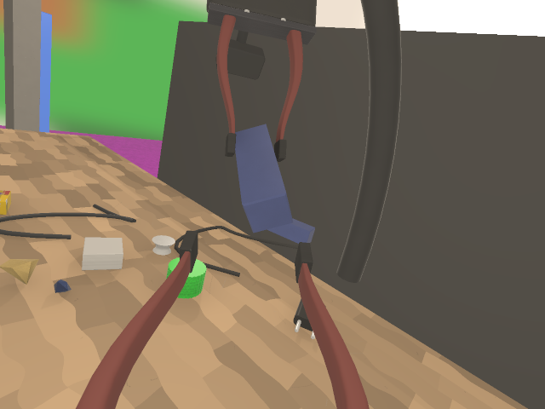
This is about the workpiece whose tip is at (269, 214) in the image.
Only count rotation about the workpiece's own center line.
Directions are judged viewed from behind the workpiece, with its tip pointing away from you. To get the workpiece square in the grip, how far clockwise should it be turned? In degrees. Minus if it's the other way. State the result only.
-25
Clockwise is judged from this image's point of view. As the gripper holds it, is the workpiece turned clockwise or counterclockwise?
counterclockwise
